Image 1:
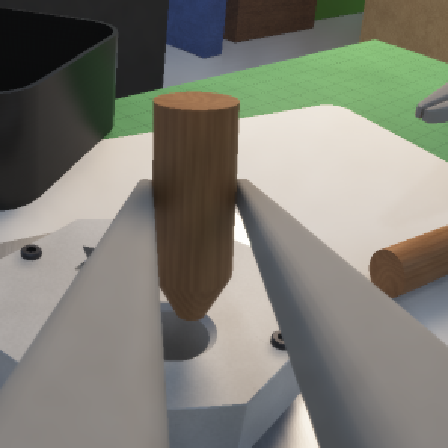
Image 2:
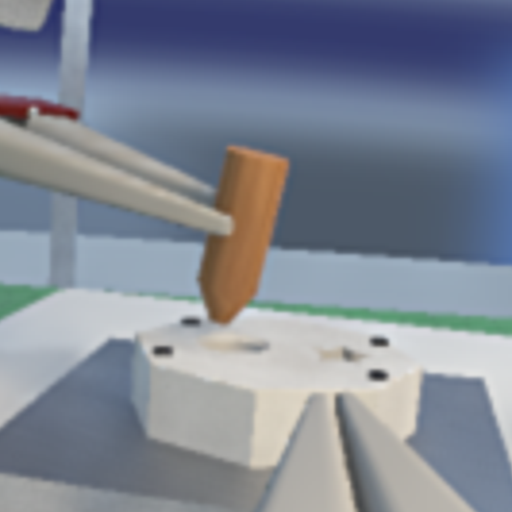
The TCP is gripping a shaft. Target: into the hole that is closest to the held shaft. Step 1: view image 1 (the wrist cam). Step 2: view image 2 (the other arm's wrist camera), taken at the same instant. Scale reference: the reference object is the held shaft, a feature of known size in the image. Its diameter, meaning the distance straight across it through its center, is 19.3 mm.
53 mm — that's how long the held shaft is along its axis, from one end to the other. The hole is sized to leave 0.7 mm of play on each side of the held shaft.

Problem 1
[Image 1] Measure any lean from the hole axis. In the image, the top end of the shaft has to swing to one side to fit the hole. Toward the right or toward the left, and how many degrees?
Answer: Toward the right, 4°
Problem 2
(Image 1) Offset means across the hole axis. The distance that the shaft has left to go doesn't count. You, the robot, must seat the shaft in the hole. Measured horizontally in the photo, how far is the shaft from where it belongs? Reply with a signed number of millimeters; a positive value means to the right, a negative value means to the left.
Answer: +4.8 mm
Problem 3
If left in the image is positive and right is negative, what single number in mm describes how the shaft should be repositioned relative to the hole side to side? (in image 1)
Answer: +4.8 mm
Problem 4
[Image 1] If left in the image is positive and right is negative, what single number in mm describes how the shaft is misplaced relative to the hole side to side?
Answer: -4.8 mm
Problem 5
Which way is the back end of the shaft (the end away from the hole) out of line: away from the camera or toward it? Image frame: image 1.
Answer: Away from the camera
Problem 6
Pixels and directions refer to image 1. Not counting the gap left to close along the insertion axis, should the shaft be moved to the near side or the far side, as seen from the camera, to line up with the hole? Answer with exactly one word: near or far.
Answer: far
